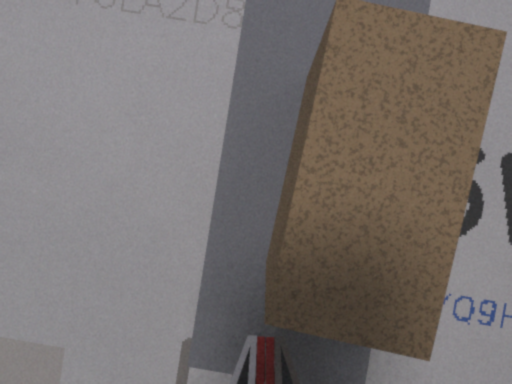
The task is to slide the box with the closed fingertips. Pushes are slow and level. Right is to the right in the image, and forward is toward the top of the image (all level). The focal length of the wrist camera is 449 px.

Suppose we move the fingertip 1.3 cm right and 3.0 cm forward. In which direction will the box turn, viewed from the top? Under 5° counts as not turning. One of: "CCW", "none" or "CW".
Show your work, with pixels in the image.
The push goes from (265, 352) to (310, 253).
In the image, it goes mostly up.
The center of mass is at (351, 180). Projected to the push's height, it's at (339, 180).
The push's line passes through the center of mass.
Pushing up, through the center of mass, slides it with almost no turn.
Answer: none
